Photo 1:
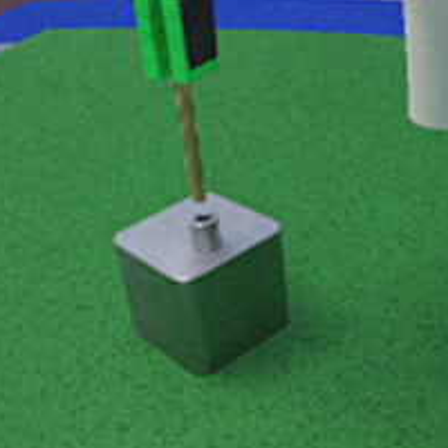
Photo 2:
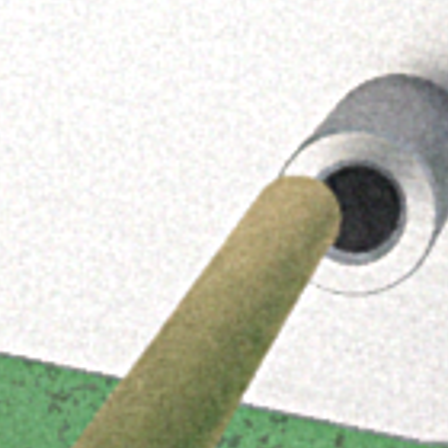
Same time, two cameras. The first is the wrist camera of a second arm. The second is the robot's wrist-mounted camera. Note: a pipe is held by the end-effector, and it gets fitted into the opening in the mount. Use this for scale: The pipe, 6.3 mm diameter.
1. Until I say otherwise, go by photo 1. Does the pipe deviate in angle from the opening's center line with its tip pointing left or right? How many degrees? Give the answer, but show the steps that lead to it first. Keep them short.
Tip at [199, 198]
30 mm back along its center line: [189, 132]
If it were straight, that would be at [188, 131]
The difference has a component of 0.6 px right
At about 2.56 px/mm, that's 0.6 / 2.56 = 0.2 mm
Its rear end leans asin(0.2 / 30) = 0° that way
Answer: 0 degrees
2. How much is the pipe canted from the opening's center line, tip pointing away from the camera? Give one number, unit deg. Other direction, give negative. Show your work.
If it were straight, the pipe would be seen about 63° from end-on
It's seen about 61° from end-on
Its rear end leans 63 - 61 = 2° towards the camera, so its tip points away from the camera
Answer: 2
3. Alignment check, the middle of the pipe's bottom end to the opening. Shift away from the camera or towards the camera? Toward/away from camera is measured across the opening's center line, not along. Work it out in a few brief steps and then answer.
Photo 1: tip at [199, 198], opening at [202, 217]
Photo 2: tip at [295, 218], opening at [354, 212]
Let g be the gap along the axis, d the offset away from photo 1's camera, and s the offset to the right in photo 1
s ≈ -0.3 mm
In photo 1 it looks 7.6 mm out along the axis: 0.88 g + 0.48 d = 7.6
In photo 2 it looks -3.2 mm across the axis (right is positive): -0.98 d + 0.19 s = -3.2
Solving: g = 6.9 mm, d = 3.2 mm
Answer: towards
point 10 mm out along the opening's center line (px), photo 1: [199, 195]
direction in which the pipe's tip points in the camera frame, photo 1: [0.09, 0.82, 0.56]
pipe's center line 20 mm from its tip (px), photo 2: [209, 350]
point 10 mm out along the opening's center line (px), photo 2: [316, 265]
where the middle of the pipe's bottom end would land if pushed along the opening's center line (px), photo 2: [322, 184]
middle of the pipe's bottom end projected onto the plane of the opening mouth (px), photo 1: [201, 213]
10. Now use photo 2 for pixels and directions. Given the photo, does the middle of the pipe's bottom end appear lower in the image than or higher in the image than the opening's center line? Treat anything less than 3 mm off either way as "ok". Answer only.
ok
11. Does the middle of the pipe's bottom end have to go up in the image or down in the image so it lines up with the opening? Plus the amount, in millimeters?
2.1 mm down
